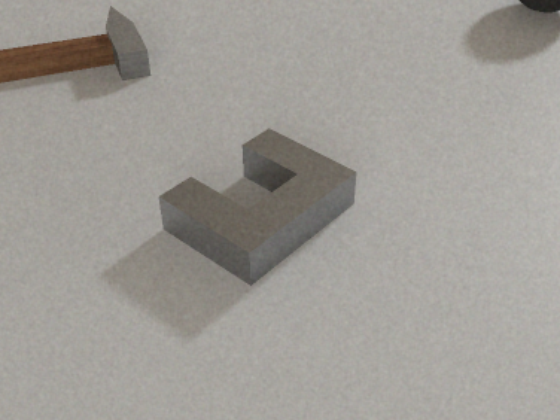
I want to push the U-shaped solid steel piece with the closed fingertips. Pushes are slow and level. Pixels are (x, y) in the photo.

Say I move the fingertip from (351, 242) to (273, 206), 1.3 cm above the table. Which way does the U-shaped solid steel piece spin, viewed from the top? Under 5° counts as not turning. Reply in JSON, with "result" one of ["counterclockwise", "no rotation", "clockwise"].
{"result": "no rotation"}
